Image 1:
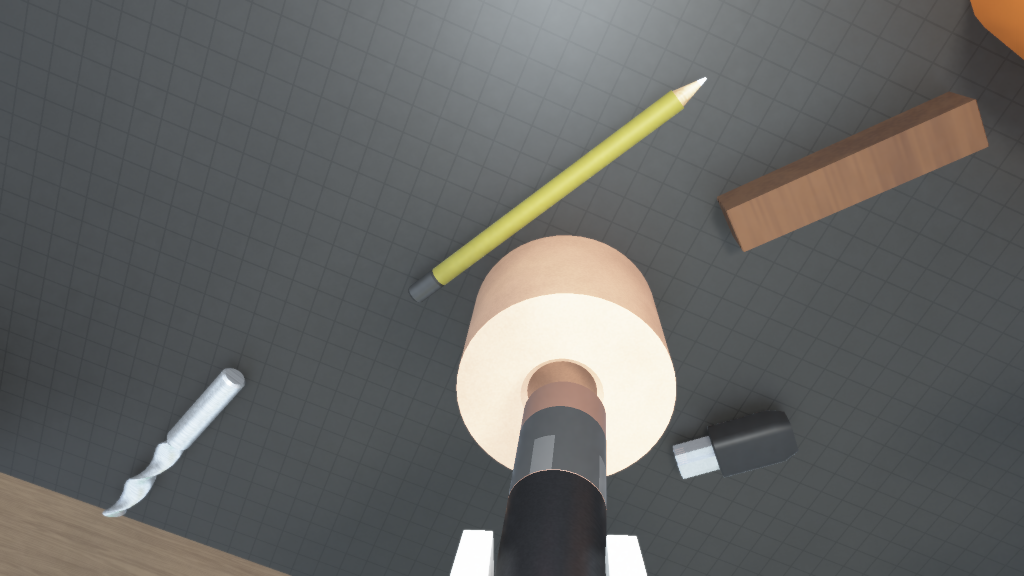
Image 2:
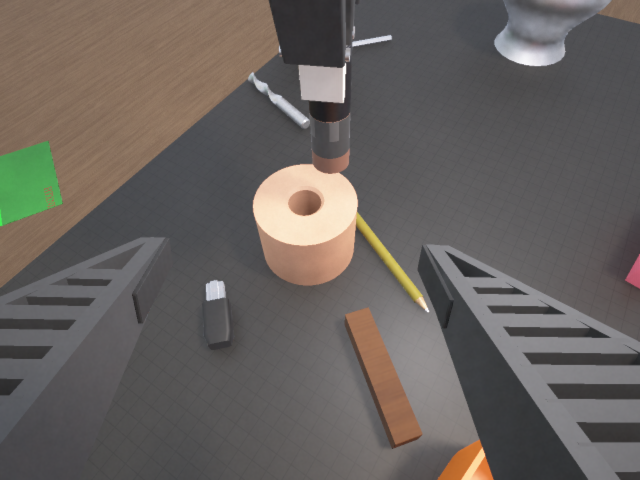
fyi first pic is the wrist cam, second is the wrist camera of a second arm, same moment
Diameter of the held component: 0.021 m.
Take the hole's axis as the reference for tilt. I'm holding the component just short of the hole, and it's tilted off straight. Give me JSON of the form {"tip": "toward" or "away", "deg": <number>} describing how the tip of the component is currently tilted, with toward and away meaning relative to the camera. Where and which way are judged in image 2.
{"tip": "toward", "deg": 3.5}

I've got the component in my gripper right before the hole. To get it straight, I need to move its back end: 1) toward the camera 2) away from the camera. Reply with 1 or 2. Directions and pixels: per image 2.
1

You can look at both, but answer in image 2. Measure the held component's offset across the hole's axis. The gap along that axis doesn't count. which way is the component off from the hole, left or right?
right

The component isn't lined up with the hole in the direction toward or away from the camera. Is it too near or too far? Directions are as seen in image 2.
Too near

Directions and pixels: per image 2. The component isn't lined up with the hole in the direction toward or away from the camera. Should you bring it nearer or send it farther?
Farther

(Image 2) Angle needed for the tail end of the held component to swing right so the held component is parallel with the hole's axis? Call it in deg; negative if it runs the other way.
0.6
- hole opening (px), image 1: [562, 395]
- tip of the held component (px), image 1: [564, 415]
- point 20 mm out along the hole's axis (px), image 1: [562, 432]
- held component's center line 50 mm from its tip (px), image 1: [551, 565]
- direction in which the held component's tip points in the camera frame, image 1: [0.11, -0.41, 0.90]
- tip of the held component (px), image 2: [330, 161]
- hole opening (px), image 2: [304, 200]
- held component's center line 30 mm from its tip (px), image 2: [330, 117]
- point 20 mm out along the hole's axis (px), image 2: [302, 179]
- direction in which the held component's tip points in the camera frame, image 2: [0.03, 0.61, 0.79]
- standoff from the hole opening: 38 mm
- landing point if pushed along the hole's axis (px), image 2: [330, 203]
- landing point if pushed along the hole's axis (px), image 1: [563, 345]

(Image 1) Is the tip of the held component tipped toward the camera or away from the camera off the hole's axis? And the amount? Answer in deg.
toward, 1.2°

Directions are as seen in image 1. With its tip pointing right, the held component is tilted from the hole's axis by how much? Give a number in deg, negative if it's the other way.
3.4

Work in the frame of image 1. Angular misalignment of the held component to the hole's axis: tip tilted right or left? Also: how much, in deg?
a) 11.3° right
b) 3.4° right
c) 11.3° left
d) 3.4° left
b
